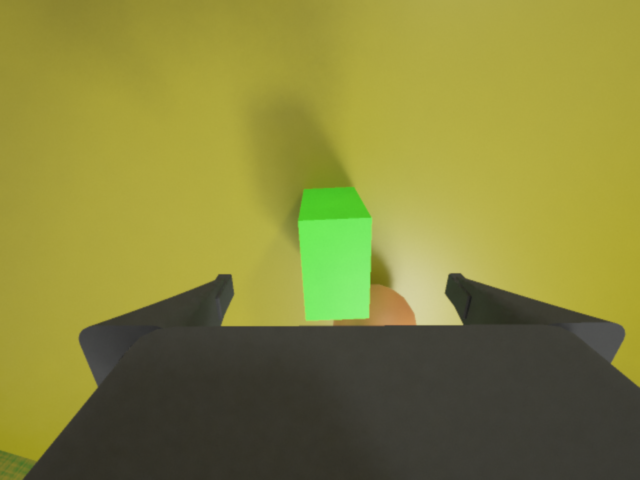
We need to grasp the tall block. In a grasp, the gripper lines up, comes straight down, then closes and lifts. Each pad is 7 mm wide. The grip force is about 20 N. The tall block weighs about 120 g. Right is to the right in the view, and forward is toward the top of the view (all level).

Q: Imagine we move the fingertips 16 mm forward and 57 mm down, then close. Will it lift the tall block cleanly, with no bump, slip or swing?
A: Yes.

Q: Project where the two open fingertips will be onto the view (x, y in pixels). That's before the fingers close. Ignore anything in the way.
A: (257, 208) and (410, 208)

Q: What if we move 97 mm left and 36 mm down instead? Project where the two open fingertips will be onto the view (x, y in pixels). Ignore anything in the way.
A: (66, 249) and (235, 249)

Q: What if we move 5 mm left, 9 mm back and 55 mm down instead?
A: (251, 248) and (397, 248)

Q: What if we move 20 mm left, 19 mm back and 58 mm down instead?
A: (230, 261) and (371, 260)

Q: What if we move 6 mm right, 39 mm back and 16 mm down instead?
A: (261, 332) and (430, 331)
